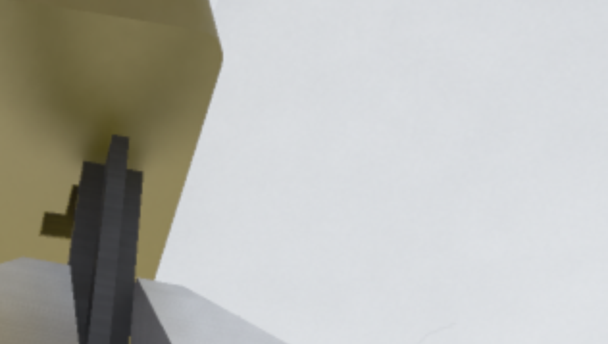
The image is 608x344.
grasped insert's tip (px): (115,159)
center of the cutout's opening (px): (78,213)
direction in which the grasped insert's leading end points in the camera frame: [0.11, -0.69, 0.72]
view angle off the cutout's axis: 36.8°
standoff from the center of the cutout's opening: 2 mm
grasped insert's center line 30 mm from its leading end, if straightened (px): (128,295)
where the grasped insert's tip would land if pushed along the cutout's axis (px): (114,150)

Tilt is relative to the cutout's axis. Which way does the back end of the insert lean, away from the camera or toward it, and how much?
Away from the camera, 4.5 degrees.

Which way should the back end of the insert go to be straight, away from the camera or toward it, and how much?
Toward the camera, 4.5 degrees.

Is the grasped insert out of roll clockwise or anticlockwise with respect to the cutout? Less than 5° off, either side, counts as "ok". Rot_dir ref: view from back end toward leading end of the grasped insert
ok

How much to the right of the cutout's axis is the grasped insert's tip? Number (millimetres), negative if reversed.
6

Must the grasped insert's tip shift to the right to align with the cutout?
no

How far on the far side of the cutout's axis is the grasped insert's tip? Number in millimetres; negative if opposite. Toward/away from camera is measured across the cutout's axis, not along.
-11

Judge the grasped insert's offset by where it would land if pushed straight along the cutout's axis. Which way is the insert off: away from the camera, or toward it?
toward

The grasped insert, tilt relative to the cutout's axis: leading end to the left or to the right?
right

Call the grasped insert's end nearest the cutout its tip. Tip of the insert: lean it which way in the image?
Left
